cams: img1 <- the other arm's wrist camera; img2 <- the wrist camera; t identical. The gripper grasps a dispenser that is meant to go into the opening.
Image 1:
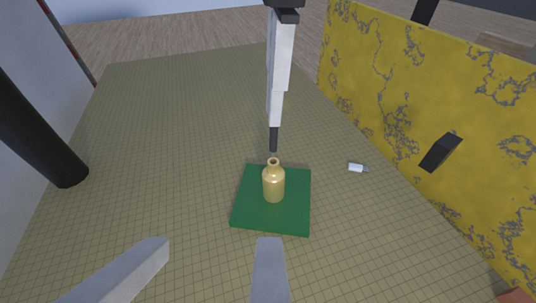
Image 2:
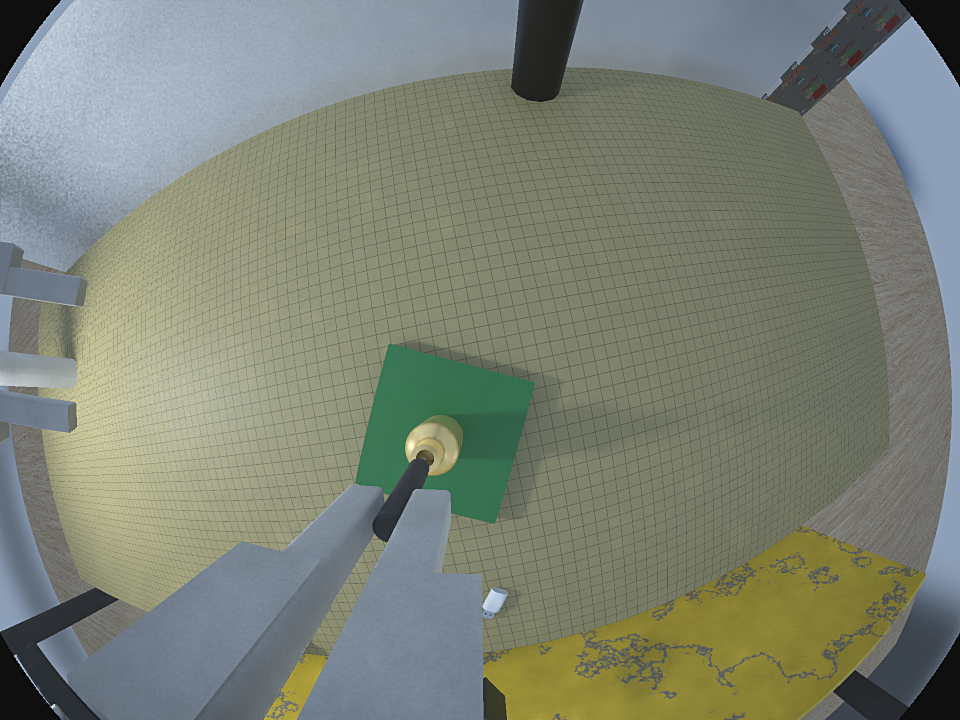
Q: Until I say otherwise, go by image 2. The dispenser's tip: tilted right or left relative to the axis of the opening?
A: Left
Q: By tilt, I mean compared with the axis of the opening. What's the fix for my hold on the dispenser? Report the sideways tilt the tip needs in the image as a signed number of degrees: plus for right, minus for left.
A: 2°
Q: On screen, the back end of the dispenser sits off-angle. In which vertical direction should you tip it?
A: Up
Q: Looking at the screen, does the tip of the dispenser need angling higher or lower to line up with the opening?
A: Lower
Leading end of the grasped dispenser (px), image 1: [272, 159]
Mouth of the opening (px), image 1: [273, 161]
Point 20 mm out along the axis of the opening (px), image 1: [273, 152]
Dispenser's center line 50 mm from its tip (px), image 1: [273, 133]
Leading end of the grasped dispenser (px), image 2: [423, 458]
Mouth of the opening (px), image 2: [425, 458]
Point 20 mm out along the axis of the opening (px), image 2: [419, 466]
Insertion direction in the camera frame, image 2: [0.00, 0.07, 1.00]
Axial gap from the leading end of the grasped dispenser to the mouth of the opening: 4.5 mm
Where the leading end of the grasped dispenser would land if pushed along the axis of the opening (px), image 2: [425, 457]
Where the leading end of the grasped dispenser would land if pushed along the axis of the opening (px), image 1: [272, 161]
